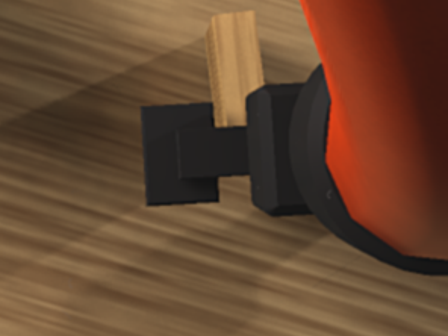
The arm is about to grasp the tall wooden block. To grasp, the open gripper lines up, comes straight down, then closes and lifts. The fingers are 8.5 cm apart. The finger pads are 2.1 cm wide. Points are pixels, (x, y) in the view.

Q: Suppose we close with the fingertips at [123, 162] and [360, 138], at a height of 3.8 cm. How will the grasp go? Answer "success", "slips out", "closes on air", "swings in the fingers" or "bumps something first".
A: success
